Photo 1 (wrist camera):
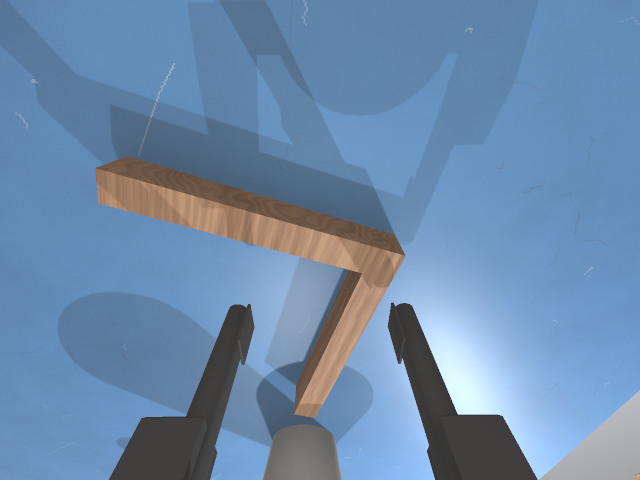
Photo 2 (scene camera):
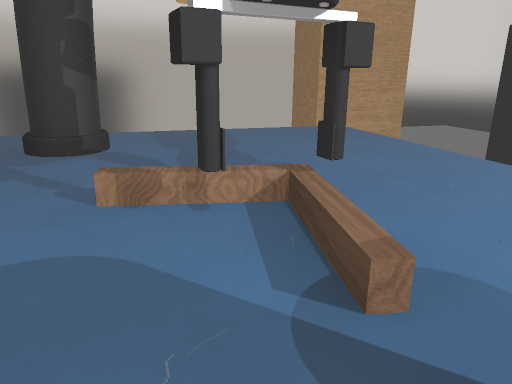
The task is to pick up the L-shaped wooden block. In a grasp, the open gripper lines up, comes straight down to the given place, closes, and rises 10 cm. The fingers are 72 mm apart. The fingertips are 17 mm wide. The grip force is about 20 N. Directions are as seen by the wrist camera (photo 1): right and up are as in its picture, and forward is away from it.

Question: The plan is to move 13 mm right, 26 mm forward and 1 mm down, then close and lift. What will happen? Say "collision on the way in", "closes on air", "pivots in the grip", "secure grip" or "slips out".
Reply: secure grip

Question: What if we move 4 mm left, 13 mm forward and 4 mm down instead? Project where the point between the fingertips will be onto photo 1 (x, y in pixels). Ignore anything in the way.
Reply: (313, 317)
